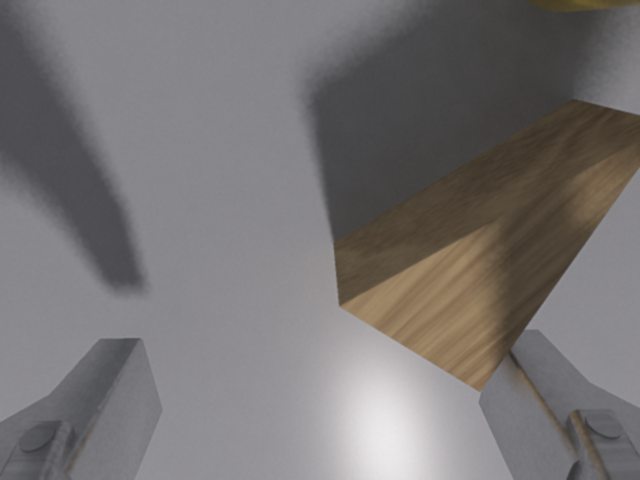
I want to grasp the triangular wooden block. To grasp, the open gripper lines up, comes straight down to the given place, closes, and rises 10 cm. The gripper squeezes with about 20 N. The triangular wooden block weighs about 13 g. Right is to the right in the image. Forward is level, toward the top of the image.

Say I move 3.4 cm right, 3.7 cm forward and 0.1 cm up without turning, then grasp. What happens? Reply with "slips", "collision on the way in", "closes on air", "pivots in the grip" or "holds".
holds
